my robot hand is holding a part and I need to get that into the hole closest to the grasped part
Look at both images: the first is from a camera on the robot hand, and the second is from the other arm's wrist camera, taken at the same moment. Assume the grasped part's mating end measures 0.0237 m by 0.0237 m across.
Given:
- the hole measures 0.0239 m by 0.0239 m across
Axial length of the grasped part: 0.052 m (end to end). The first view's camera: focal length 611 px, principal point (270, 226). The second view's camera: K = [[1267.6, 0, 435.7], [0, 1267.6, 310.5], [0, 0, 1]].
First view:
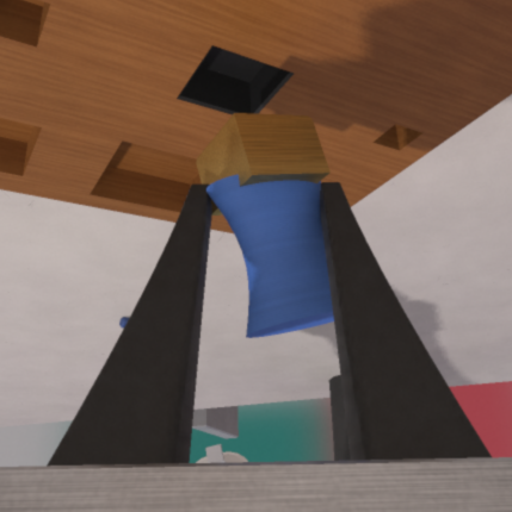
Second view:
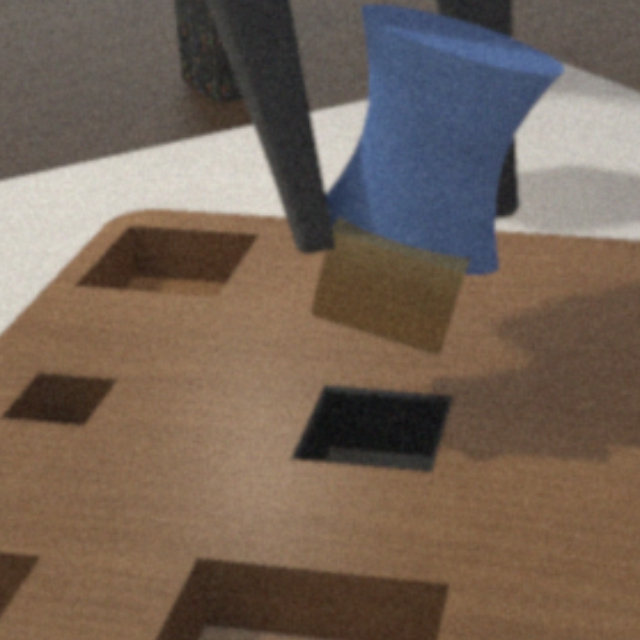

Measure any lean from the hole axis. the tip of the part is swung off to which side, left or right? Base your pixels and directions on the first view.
left
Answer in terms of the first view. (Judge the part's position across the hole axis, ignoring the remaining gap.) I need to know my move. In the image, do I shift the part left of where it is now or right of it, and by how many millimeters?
Left of it, 5 mm
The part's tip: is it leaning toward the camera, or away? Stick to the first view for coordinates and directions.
toward
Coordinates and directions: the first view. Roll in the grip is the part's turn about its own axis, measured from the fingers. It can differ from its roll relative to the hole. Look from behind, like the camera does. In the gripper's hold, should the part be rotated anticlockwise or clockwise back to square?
It should be rotated anticlockwise by 30 degrees.
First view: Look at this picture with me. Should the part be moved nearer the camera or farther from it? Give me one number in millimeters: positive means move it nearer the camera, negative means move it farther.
-6 mm
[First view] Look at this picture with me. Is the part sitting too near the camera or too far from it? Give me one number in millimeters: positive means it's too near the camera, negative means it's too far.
+6 mm
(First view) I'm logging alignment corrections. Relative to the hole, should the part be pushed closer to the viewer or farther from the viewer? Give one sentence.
It should be pushed farther from the viewer.
